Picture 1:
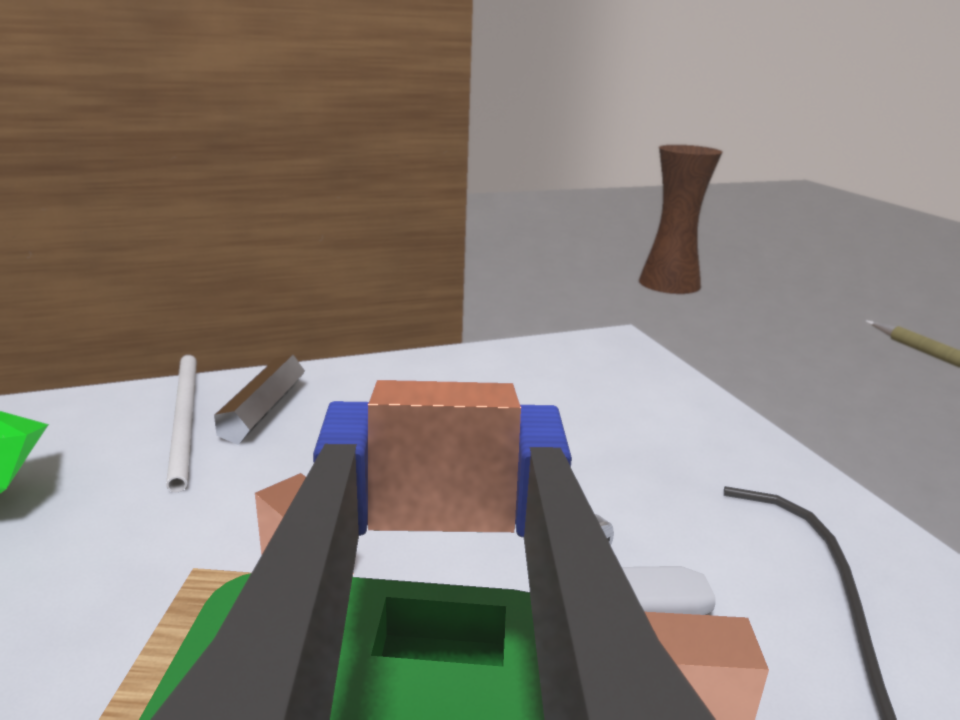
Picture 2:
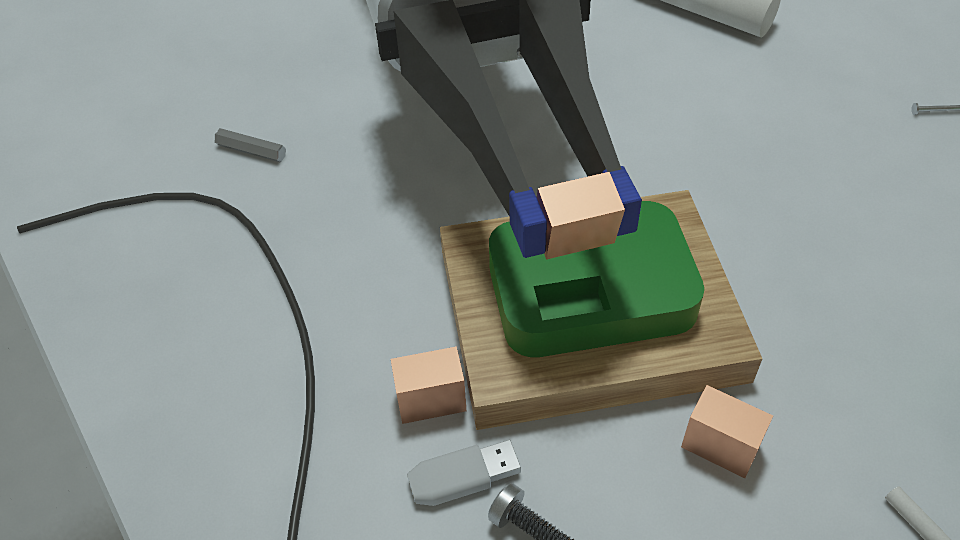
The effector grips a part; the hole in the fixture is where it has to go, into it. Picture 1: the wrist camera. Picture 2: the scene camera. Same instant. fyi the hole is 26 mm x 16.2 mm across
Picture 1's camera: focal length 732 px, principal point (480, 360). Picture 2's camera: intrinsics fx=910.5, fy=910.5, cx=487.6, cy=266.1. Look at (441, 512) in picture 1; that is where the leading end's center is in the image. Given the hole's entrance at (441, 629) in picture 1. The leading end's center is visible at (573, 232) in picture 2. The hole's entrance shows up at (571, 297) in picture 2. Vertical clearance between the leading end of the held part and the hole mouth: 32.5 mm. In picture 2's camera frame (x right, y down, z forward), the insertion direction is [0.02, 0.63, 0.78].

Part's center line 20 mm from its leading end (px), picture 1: (444, 406)
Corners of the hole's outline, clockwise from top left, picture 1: (385, 596), (506, 606), (503, 666), (370, 655)
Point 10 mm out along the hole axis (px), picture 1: (442, 592)
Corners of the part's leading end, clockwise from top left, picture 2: (533, 222), (600, 206), (614, 243), (546, 259)
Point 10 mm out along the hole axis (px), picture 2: (573, 281)
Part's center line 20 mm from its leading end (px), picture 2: (580, 202)
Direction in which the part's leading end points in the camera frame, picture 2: [-0.03, 0.46, 0.89]
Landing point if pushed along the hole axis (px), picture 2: (569, 289)
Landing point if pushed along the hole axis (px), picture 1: (439, 645)
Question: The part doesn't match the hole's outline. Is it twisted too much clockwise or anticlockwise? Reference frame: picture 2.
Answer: anticlockwise
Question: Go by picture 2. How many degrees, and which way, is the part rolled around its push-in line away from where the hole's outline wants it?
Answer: 5.8° counterclockwise.
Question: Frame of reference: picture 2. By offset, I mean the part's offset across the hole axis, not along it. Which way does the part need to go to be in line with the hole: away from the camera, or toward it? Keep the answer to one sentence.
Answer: It needs to go toward the camera.
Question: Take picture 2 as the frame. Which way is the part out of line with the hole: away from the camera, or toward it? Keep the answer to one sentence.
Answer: It is out of line away from the camera.
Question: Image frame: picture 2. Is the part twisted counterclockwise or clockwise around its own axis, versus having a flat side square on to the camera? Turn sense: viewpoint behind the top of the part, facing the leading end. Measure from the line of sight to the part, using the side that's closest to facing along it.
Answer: Counterclockwise
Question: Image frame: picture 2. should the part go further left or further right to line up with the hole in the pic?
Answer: further right
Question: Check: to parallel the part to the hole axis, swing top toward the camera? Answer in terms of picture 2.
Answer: No
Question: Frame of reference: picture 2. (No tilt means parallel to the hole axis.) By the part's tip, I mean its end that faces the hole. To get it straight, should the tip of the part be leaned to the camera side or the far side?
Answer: Lean it 10.7° to the camera side.
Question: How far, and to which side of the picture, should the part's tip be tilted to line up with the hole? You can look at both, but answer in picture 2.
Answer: 4.1° to the right
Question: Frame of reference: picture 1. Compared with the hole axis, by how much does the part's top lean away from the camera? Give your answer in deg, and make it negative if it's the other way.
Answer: +11.5
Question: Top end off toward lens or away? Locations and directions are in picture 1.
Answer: away
